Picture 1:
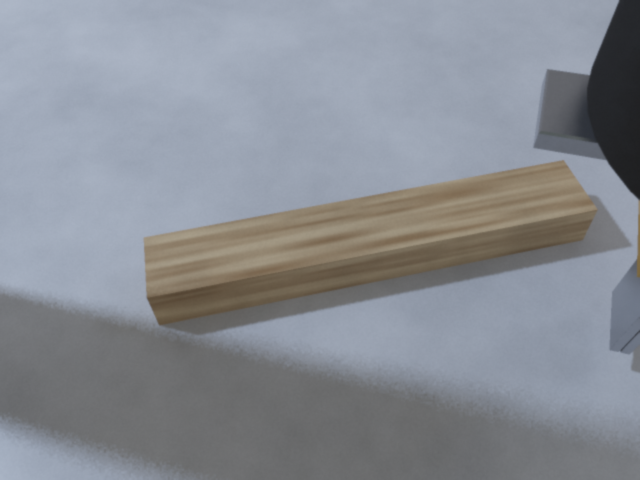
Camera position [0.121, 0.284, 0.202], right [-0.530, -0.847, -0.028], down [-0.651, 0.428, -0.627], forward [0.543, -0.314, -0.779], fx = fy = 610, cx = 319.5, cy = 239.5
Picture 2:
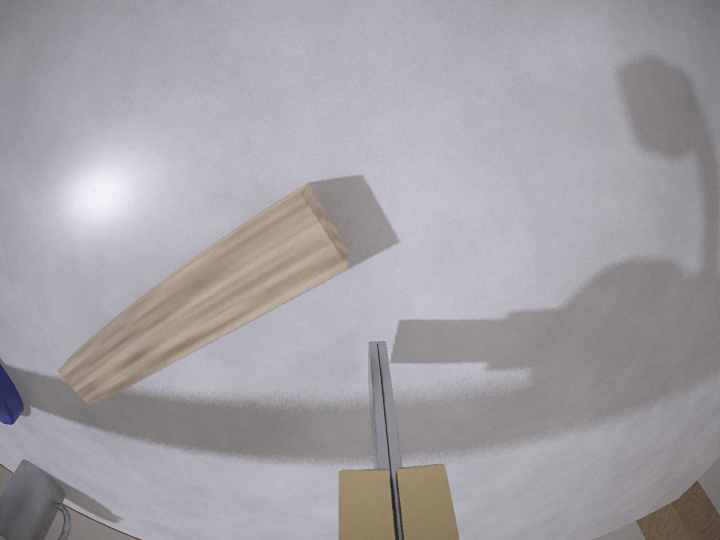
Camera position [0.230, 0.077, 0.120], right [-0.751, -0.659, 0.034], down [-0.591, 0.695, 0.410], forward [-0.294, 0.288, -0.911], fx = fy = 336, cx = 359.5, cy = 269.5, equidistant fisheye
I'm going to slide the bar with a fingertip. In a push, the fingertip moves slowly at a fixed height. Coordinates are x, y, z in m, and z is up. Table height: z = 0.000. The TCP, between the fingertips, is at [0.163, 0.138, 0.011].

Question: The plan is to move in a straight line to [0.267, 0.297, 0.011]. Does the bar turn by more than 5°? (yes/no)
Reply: no
